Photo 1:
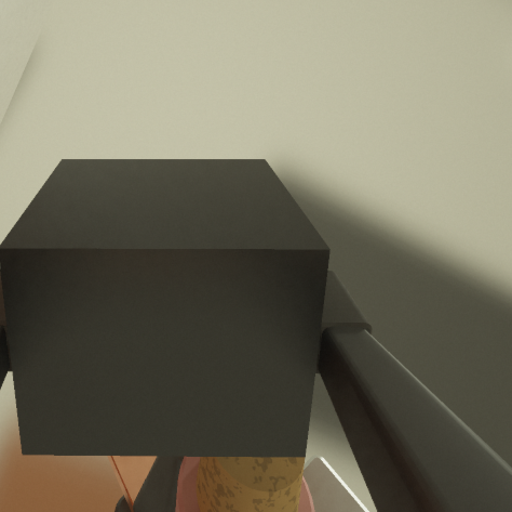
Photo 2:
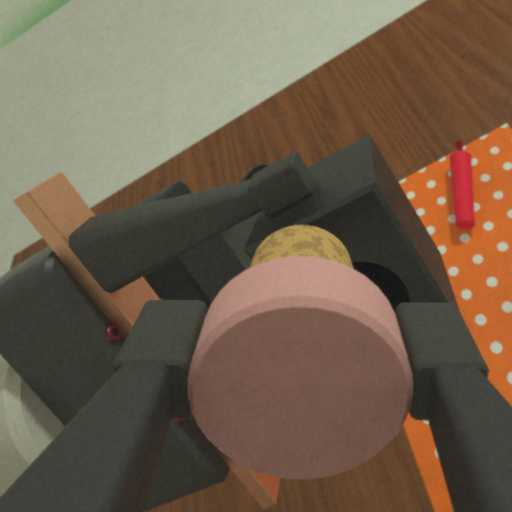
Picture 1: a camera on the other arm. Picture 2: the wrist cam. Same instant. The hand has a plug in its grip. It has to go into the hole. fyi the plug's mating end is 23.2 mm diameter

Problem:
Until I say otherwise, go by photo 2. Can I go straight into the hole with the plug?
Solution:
No. Tilt the plug's back end 5.7° to the left, pivoting on its leading end. Move the plug 14 mm to the right and 19 mm away from the viewer. Then guide it straight in.
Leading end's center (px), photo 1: (255, 434)
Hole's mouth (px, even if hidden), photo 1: (149, 367)
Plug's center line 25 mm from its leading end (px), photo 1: (243, 503)
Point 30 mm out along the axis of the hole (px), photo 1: (150, 471)
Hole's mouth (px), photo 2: (361, 303)
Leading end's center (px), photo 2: (301, 270)
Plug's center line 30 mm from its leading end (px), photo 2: (300, 381)
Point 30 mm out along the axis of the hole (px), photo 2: (364, 400)
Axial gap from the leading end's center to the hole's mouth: 17 mm
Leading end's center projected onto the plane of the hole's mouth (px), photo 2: (308, 232)
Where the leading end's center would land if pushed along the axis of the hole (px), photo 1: (260, 373)
